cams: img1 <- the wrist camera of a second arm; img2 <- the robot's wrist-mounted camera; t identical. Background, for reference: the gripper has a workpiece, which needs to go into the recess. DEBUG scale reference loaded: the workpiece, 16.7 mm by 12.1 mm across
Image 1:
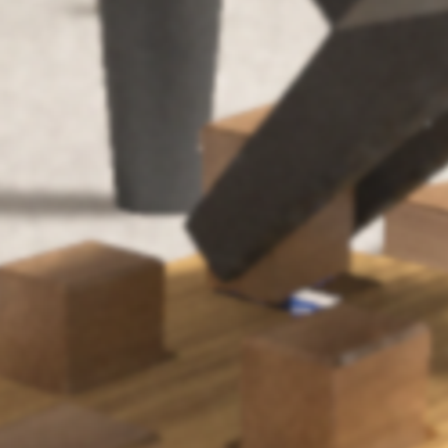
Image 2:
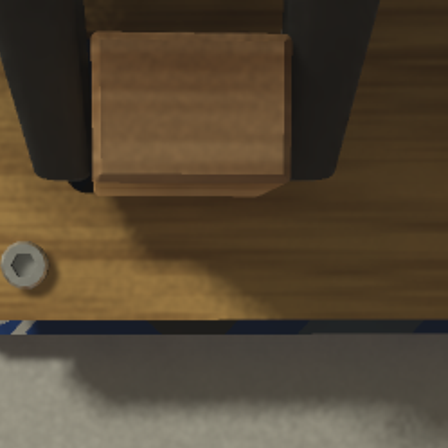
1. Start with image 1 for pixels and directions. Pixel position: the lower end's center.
[280, 279]

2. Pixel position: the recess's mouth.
[298, 286]

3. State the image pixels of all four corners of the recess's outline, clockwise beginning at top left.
[205, 290], [298, 260], [389, 281], [298, 315]

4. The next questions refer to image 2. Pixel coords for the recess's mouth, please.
[164, 112]

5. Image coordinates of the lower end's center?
[177, 133]

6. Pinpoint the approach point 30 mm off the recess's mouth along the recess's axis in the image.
[153, 72]

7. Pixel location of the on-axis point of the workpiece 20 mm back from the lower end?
[191, 110]

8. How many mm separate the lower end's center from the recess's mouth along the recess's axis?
0.8 mm

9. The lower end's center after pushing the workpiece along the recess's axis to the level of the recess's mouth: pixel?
[177, 134]

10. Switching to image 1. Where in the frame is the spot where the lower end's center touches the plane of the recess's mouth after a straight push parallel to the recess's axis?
[280, 285]

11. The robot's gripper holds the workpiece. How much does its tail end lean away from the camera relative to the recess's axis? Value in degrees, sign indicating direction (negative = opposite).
-4

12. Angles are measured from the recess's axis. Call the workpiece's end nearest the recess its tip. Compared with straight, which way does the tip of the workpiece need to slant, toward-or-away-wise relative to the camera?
Toward the camera

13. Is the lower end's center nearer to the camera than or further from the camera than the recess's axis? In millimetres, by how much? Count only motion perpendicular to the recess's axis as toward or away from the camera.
further, 0.2 mm

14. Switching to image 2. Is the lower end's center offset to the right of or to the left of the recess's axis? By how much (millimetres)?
right, 1.3 mm

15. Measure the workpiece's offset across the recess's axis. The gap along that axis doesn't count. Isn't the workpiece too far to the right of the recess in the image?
Yes
